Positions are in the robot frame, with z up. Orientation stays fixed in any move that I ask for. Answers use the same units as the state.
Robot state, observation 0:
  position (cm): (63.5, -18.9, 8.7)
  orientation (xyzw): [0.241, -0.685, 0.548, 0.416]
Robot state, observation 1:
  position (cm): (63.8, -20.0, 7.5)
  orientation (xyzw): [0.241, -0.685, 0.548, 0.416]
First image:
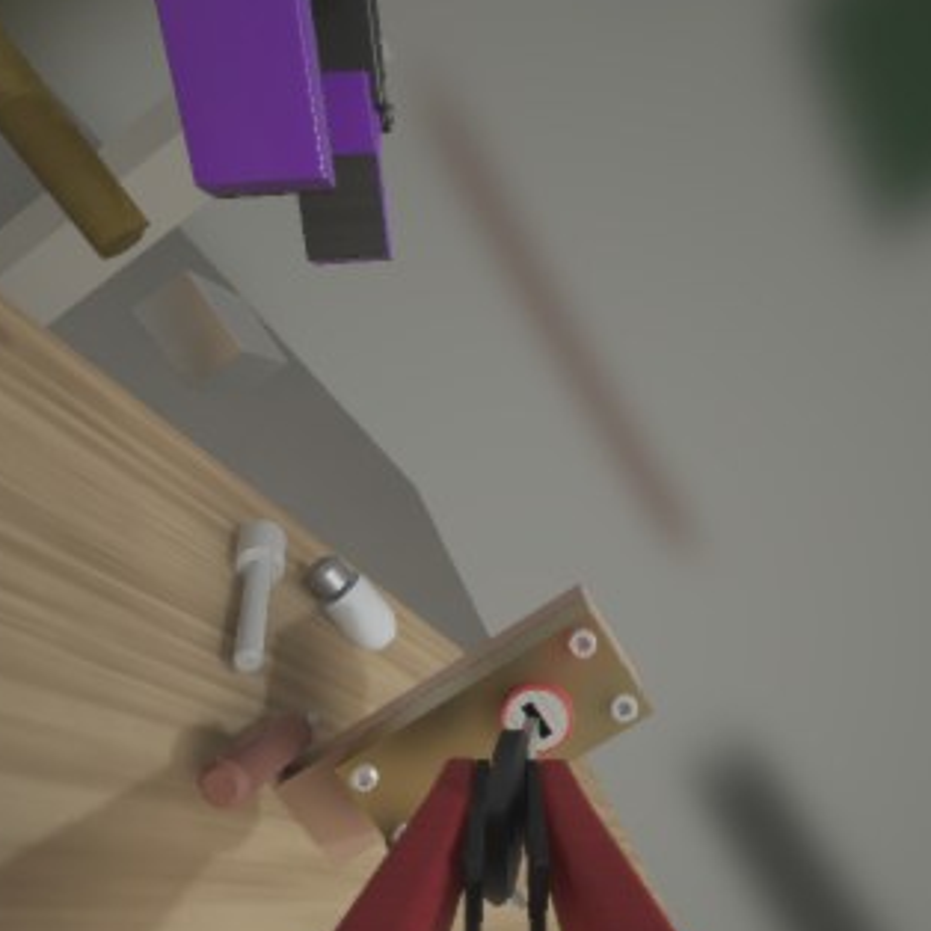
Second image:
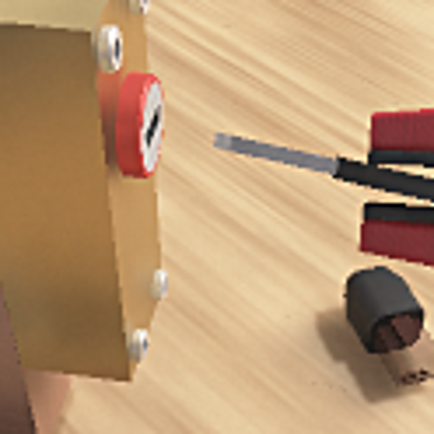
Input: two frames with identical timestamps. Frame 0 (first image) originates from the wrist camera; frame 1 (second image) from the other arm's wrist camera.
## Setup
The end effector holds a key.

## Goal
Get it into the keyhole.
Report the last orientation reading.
[0.241, -0.685, 0.548, 0.416]
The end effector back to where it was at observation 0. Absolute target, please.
(63.5, -18.9, 8.7)
